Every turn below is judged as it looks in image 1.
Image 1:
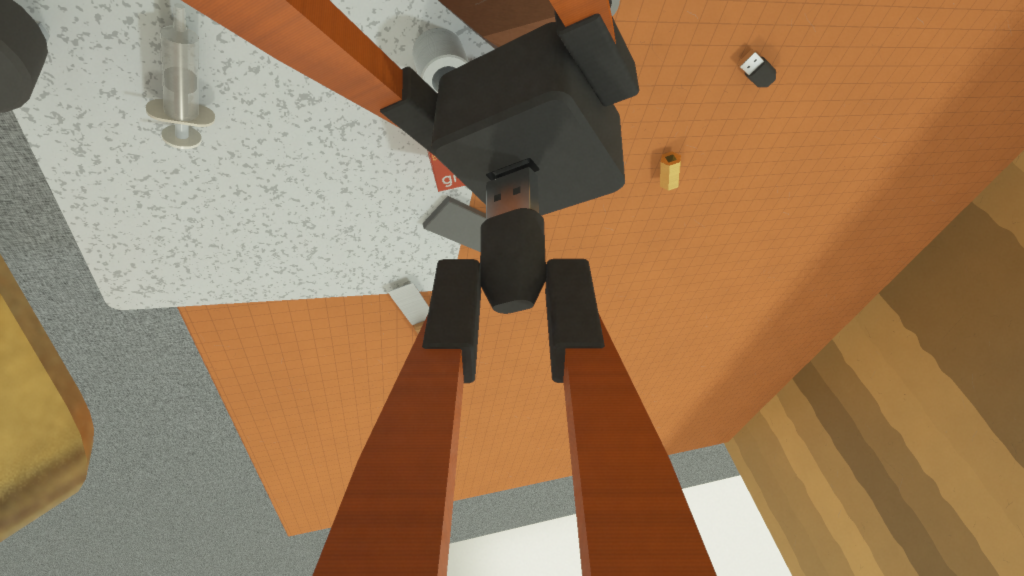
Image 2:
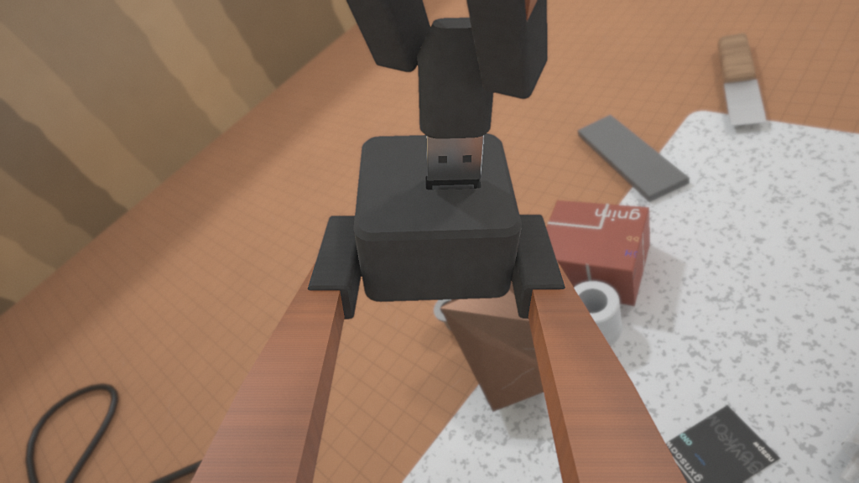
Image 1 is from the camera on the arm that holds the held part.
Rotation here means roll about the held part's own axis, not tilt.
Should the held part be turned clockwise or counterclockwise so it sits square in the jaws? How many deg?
31 deg clockwise
